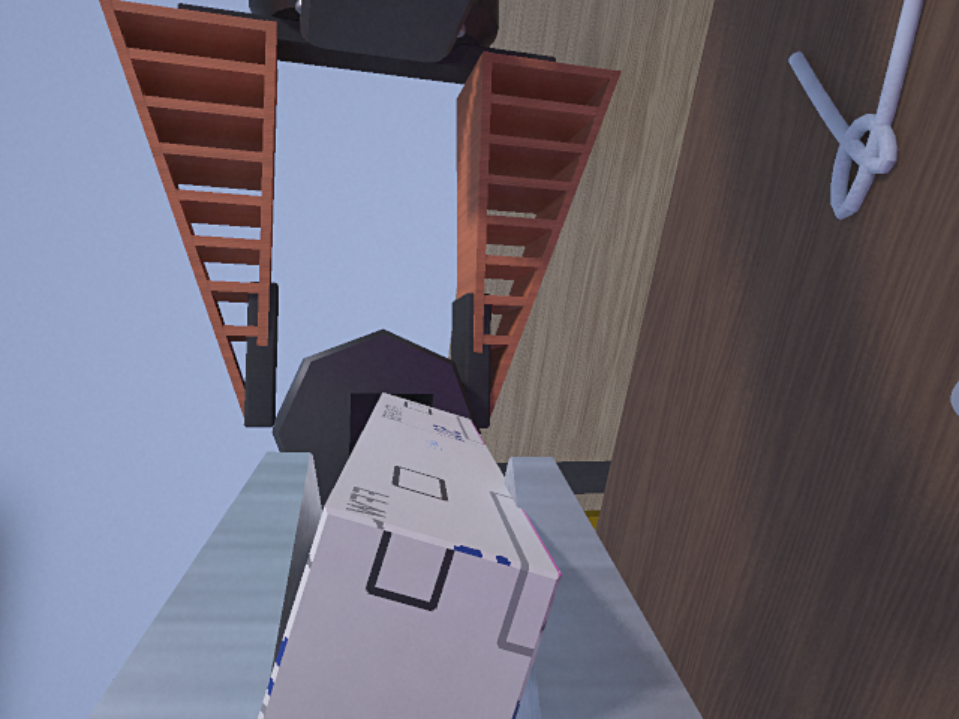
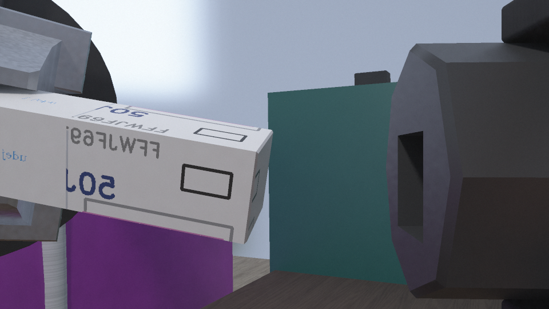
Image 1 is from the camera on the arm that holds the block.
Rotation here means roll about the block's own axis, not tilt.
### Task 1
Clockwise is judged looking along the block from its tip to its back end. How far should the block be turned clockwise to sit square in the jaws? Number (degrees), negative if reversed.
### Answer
16
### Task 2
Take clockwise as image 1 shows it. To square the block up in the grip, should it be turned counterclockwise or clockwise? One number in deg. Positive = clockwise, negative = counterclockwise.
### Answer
-16
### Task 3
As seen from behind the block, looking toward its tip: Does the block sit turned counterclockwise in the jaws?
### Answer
no
